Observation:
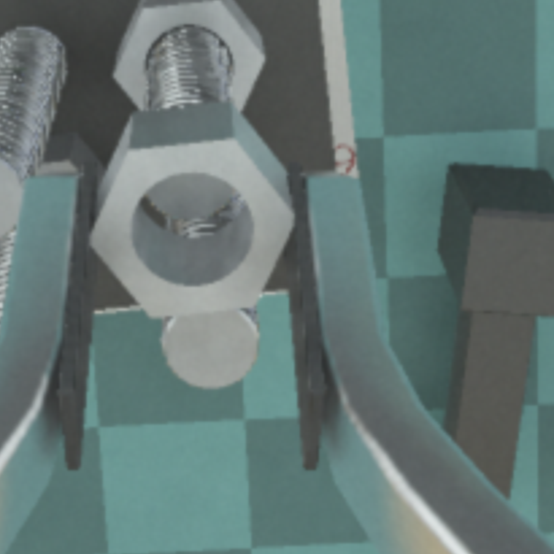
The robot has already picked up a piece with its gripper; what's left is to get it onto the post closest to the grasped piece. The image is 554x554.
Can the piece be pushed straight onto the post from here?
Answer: Yes. It's lined up and straight, so push it straight on.
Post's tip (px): (189, 175)
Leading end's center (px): (192, 183)
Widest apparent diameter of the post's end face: 99 px
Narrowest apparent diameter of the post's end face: 92 px
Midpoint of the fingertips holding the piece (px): (191, 198)
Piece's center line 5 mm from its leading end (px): (192, 210)
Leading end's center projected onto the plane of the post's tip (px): (192, 178)
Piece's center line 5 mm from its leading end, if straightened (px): (192, 209)
